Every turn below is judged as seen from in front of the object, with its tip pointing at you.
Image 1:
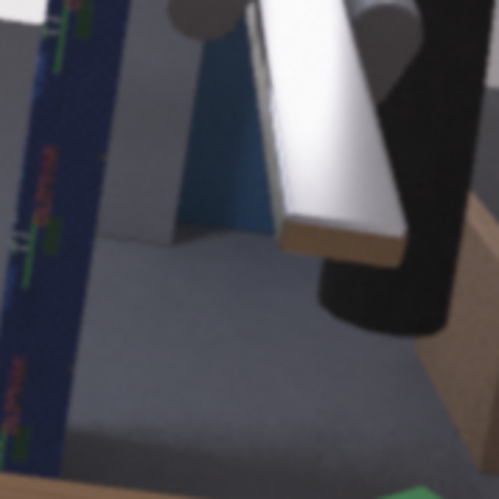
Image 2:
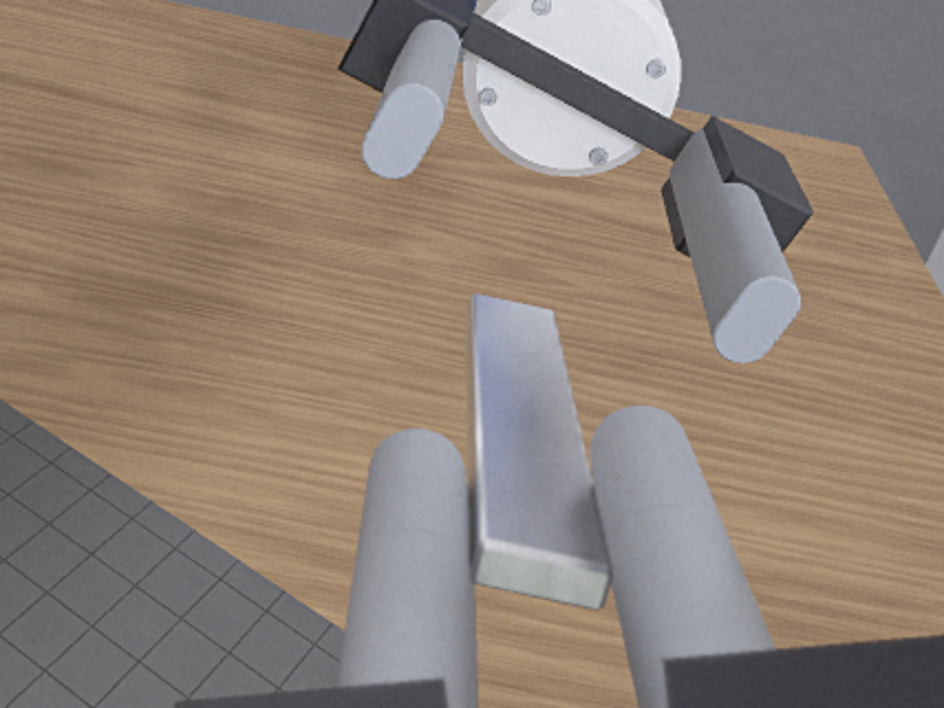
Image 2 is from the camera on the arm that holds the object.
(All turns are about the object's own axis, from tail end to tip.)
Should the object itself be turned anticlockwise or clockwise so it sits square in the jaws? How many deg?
20° clockwise

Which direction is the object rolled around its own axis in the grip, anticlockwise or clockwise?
Anticlockwise
